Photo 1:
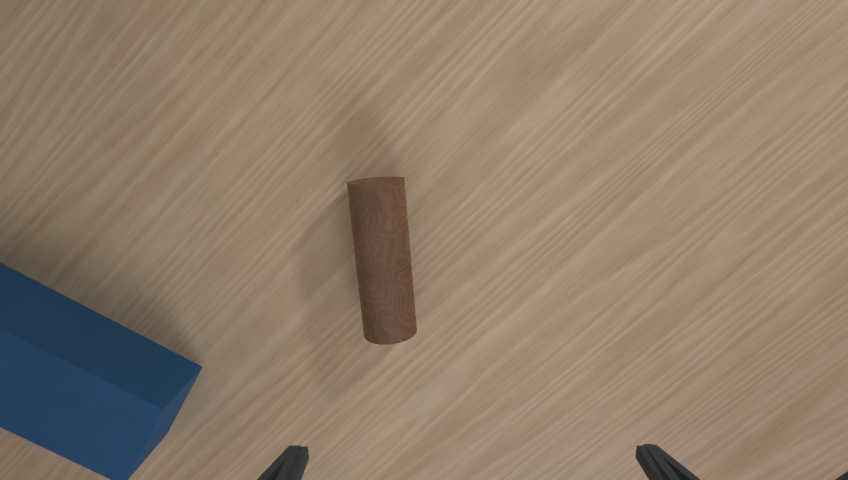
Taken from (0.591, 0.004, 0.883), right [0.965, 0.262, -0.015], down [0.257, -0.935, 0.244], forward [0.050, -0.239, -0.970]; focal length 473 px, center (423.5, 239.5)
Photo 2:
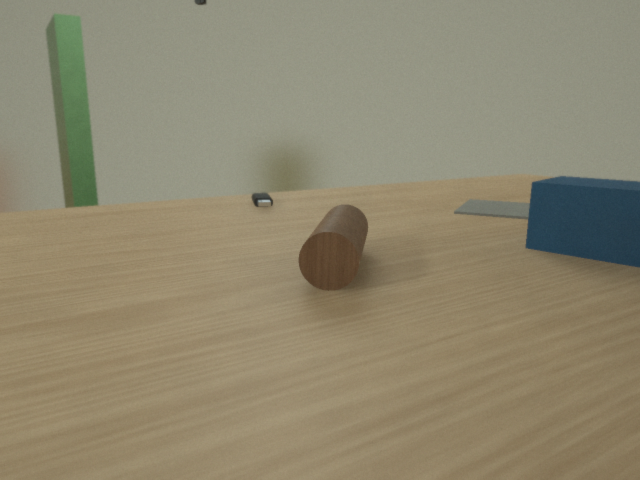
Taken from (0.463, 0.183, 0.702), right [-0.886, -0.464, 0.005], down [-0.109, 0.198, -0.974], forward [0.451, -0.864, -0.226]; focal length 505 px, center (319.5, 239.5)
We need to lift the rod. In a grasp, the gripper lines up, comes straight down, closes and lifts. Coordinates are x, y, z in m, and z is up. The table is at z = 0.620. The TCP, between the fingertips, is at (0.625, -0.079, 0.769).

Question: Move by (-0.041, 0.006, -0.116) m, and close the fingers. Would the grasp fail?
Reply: Yes.

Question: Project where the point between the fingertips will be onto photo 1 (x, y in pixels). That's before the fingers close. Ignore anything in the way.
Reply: (378, 268)

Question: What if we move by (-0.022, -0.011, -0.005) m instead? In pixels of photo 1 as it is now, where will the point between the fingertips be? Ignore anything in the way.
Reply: (386, 451)

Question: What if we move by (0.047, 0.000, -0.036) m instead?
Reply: (587, 413)

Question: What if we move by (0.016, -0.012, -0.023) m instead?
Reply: (502, 445)

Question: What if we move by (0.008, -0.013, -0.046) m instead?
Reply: (471, 403)

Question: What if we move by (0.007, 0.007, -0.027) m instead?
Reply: (491, 383)
